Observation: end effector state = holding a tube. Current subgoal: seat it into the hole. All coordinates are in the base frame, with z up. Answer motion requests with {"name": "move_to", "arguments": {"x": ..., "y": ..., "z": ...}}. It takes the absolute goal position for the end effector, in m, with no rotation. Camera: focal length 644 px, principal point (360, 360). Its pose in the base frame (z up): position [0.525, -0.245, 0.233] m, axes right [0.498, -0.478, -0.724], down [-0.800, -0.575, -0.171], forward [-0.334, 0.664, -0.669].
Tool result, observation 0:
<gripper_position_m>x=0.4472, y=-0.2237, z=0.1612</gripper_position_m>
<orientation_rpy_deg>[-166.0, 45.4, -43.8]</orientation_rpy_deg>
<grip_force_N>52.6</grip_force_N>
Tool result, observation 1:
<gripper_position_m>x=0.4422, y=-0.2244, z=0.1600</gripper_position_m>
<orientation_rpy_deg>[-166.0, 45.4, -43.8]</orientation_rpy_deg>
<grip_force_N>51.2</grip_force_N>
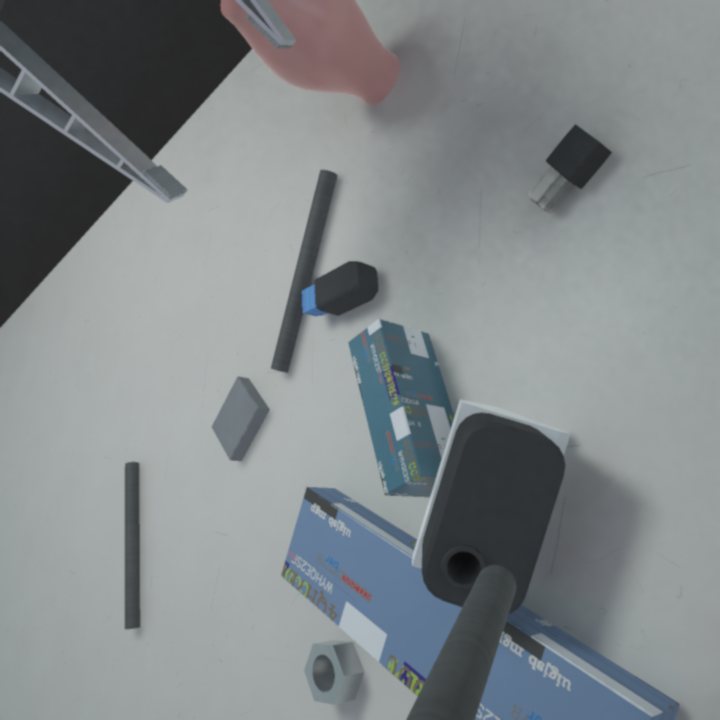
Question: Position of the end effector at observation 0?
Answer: x=0.4472, y=-0.2237, z=0.1612

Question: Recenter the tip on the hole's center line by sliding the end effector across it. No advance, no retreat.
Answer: {"name": "move_to", "arguments": {"x": 0.4321, "y": -0.2249, "z": 0.1632}}
